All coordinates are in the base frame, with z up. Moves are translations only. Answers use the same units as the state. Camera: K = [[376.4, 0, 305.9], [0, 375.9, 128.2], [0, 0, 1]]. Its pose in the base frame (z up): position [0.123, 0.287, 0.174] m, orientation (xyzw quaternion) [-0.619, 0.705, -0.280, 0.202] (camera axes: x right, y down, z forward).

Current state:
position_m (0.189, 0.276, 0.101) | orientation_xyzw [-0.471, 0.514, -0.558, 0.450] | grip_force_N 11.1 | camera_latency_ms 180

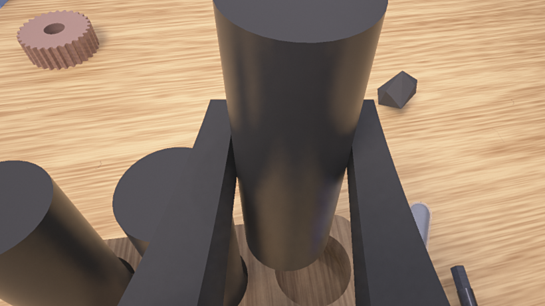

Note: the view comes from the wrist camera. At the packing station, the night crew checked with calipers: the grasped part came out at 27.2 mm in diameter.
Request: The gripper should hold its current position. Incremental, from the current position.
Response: (0.000, 0.000, 0.000)
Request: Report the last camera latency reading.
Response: 180 ms
